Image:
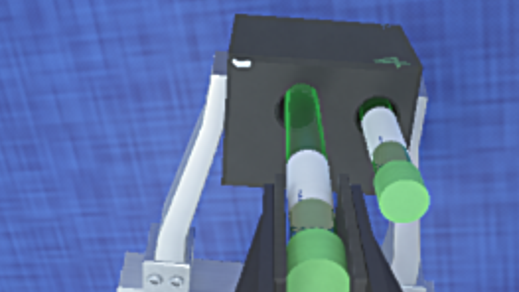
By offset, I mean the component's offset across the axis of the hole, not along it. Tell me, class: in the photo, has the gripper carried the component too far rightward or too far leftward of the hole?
It has carried it too far rightward.

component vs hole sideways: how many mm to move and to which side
1.3 mm, left

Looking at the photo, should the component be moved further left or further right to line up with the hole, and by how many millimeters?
Further left, 1.3 mm

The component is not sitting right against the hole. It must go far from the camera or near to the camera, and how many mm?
Far from the camera, by 4.5 mm.

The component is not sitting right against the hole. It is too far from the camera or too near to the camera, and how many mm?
Too near to the camera, by 4.5 mm.

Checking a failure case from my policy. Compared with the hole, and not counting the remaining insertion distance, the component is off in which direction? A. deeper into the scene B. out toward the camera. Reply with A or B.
B
